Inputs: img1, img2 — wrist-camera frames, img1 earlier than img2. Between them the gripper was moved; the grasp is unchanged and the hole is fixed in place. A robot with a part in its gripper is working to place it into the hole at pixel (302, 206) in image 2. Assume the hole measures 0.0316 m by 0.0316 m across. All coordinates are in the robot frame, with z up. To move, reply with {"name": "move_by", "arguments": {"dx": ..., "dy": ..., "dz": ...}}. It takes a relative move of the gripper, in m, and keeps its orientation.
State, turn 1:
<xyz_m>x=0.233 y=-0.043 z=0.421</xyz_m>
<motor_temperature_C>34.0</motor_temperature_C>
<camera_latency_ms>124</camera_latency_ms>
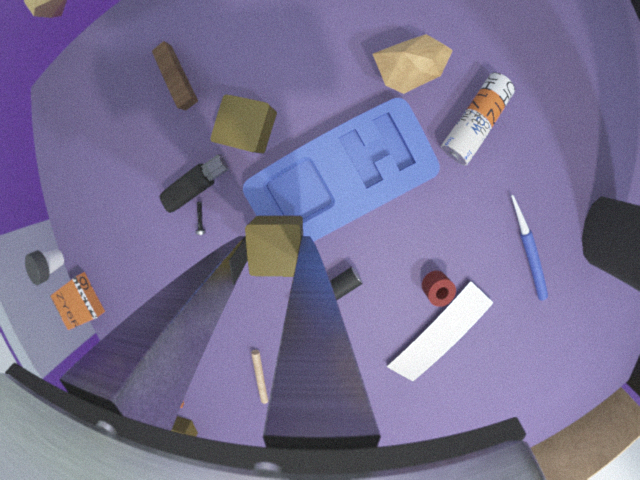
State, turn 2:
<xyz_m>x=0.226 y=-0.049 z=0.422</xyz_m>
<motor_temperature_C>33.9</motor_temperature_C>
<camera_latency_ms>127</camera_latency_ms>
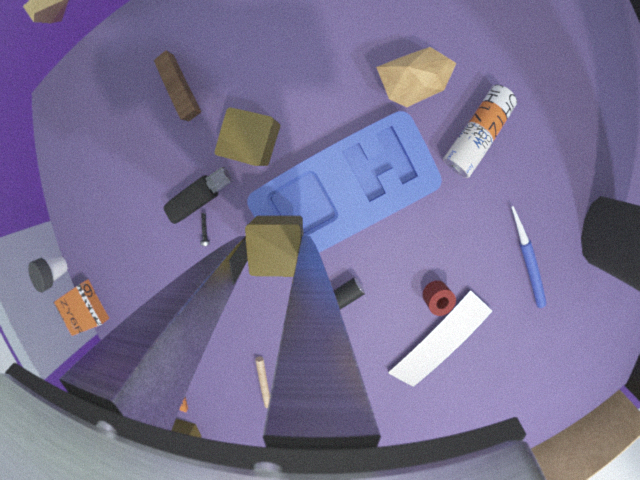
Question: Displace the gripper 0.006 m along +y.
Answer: {"name": "move_by", "arguments": {"dx": 0.000, "dy": 0.006, "dz": 0.000}}
